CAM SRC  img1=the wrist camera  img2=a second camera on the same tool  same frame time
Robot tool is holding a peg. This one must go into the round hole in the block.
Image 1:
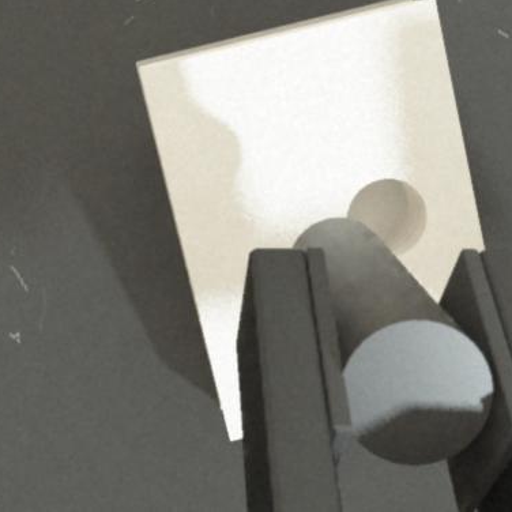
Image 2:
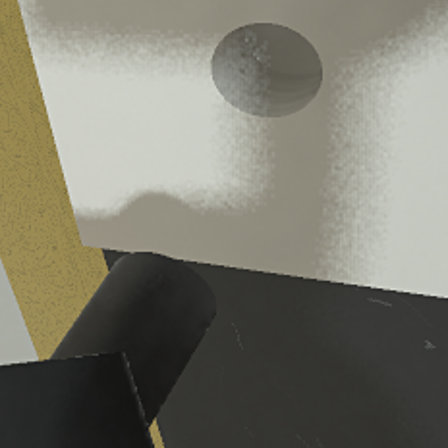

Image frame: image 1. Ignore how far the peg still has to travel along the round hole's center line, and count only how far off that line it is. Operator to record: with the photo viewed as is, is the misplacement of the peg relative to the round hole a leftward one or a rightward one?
Leftward

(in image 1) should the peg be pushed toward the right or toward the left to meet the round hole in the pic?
toward the right

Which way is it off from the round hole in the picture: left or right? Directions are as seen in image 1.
Left

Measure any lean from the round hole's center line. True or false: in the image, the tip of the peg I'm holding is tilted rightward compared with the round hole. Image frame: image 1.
True

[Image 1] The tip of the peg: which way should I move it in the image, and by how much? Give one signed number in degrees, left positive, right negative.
3°

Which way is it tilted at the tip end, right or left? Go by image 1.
right
